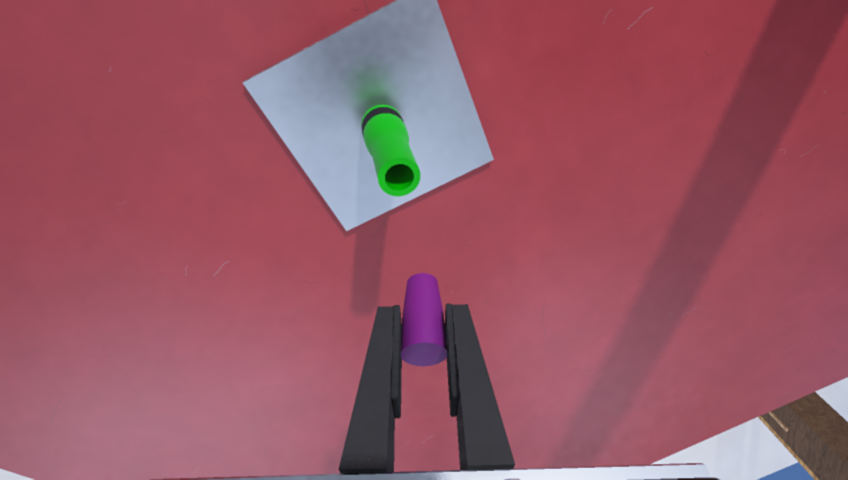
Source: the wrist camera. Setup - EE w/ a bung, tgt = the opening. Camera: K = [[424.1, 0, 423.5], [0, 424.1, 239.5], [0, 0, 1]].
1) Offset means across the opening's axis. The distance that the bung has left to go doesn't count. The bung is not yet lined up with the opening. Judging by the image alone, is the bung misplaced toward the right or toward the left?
Toward the left

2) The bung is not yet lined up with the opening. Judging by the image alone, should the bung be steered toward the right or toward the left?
Toward the right

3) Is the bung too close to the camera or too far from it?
Too far

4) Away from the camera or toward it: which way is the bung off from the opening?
away

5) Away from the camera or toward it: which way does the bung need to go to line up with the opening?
toward

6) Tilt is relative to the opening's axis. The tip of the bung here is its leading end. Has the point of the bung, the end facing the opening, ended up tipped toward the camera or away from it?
Toward the camera

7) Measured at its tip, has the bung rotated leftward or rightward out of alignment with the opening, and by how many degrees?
Rightward, 12°
